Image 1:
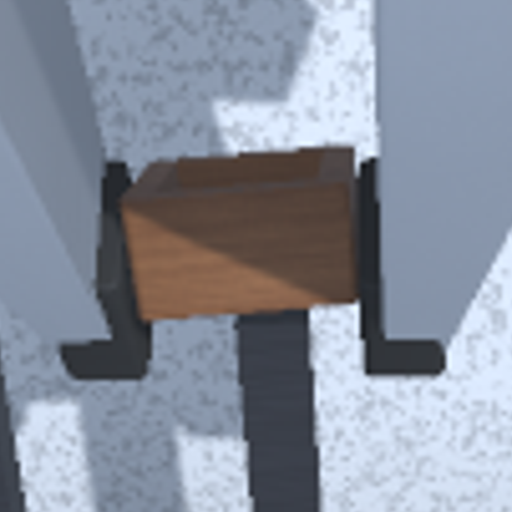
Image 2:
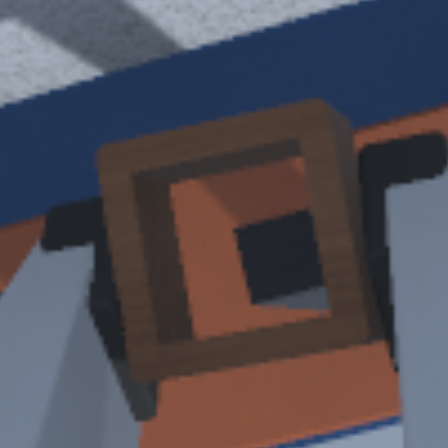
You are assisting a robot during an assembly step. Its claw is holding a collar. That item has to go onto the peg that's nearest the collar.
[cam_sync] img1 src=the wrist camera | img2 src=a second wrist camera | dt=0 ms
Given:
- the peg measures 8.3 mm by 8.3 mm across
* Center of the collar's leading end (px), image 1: [258, 285]
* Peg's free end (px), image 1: [272, 313]
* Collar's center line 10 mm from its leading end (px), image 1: [245, 192]
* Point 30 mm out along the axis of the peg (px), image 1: [250, 20]
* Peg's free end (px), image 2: [280, 256]
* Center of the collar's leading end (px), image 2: [259, 248]
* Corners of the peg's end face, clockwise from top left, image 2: [232, 228], [308, 208], [328, 285], [251, 305]
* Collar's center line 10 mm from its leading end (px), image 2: [234, 243]
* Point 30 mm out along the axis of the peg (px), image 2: [216, 238]
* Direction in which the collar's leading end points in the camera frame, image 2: [0.22, 0.12, 0.97]
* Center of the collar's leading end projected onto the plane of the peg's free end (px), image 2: [265, 249]
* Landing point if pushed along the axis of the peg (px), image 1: [260, 311]
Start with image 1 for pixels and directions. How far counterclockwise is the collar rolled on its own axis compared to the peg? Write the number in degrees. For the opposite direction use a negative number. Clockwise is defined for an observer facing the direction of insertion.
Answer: -4
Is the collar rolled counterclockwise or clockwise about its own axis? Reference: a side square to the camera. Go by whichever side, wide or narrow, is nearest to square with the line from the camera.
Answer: Clockwise
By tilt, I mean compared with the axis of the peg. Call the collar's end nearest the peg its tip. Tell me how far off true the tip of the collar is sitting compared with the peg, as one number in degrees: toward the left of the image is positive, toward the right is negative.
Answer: -3°
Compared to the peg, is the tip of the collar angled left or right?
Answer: Right.
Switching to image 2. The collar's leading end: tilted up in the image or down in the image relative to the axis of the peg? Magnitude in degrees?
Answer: Up, 1 degree
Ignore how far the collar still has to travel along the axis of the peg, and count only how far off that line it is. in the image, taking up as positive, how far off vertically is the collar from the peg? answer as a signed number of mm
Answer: +0.7 mm
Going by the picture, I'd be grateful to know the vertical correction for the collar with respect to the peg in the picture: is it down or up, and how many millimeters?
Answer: Down, 0.7 mm
